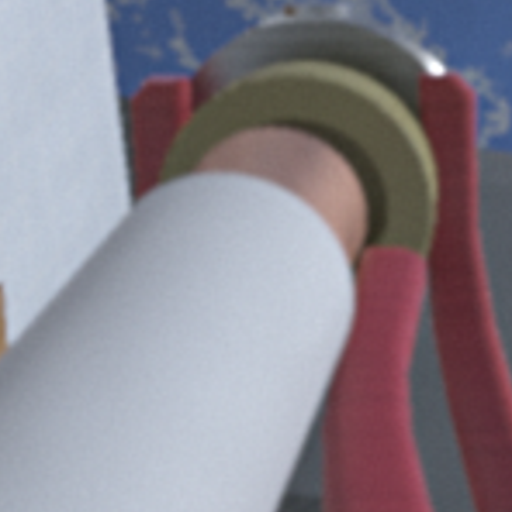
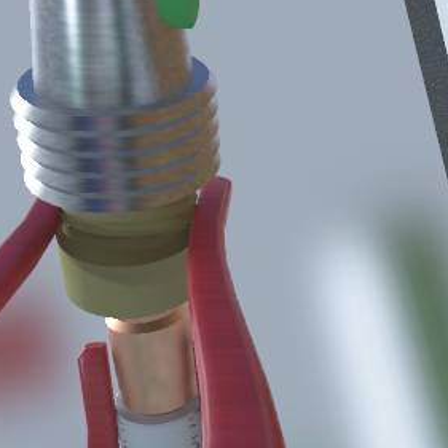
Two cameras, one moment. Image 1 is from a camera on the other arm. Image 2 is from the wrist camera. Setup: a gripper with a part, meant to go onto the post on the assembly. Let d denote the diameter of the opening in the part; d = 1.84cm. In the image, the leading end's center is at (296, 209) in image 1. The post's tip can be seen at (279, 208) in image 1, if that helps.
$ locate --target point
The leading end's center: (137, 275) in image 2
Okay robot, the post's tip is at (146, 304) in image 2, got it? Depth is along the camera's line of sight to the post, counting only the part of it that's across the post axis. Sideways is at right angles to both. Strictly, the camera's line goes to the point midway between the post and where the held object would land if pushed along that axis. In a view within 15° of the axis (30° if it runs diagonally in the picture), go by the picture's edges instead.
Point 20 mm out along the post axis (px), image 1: (314, 151)
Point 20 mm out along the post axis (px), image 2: (130, 215)
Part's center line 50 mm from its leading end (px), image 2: (109, 29)
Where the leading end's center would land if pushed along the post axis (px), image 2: (143, 311)
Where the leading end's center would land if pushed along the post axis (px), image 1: (281, 235)
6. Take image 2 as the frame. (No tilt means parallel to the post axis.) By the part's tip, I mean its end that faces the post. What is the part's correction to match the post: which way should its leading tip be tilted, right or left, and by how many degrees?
Right, 3 degrees
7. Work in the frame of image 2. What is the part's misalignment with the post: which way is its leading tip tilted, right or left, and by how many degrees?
Left, 3 degrees
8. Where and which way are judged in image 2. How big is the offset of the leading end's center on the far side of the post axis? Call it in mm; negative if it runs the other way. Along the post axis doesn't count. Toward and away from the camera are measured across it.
-2.6
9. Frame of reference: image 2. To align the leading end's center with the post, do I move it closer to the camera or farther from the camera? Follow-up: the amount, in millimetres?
Farther, 2.6 mm
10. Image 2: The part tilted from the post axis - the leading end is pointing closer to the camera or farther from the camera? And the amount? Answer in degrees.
Farther, 9°
